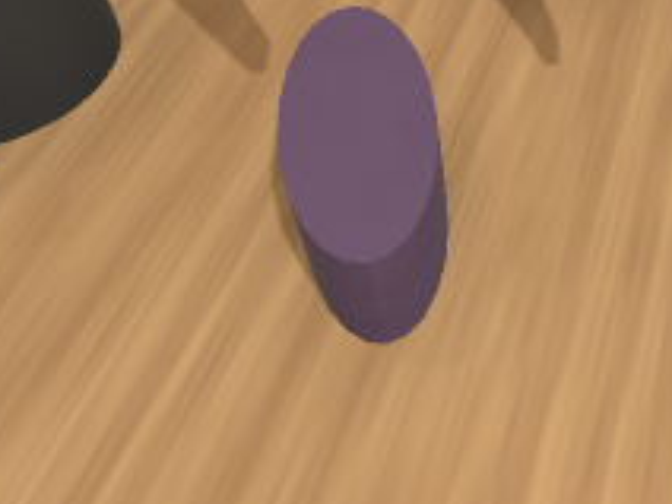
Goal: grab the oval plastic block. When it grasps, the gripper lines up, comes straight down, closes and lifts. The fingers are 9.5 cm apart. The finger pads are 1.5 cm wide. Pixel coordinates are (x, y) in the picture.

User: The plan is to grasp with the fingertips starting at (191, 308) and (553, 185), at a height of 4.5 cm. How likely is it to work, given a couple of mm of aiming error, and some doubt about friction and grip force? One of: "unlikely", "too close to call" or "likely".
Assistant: unlikely
